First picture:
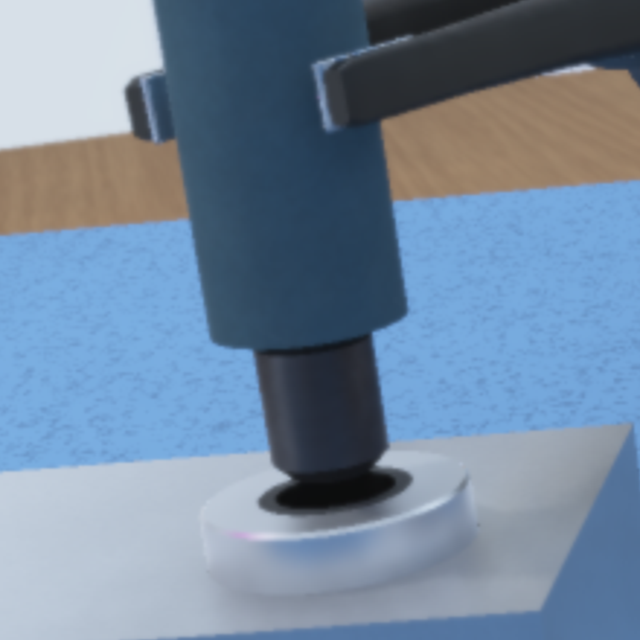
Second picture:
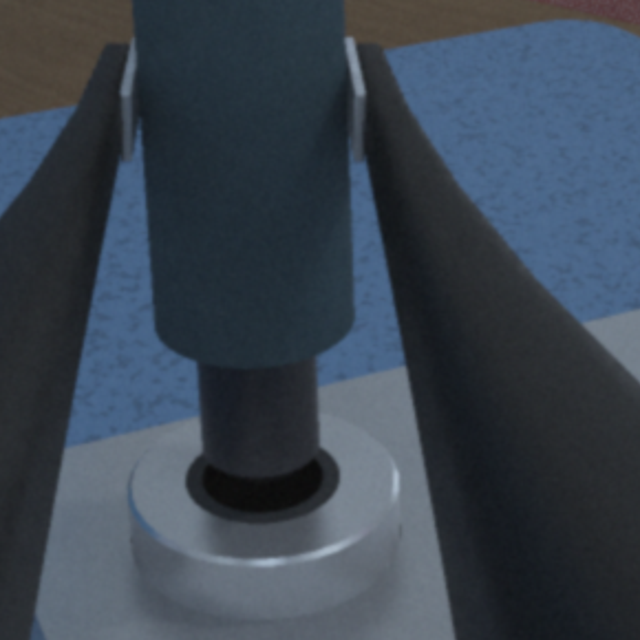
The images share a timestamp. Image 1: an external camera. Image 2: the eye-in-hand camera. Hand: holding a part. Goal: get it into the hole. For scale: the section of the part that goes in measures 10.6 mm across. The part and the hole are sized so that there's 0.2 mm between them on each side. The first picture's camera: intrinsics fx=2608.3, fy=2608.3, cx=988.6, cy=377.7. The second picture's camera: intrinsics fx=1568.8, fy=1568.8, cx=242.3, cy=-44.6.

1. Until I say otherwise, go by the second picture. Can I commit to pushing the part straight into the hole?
Yes. It's lined up and straight, so guide it straight in.
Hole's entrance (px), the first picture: (335, 490)
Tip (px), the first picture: (333, 470)
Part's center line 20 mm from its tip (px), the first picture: (299, 258)
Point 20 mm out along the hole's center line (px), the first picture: (301, 279)
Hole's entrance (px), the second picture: (262, 476)
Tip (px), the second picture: (261, 458)
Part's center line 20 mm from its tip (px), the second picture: (251, 254)
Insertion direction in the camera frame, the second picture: [0.05, 0.97, 0.25]
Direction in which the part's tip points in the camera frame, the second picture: [0.05, 0.97, 0.25]
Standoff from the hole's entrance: 1.9 mm
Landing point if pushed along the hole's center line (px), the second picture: (262, 477)
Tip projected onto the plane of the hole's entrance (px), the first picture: (336, 490)
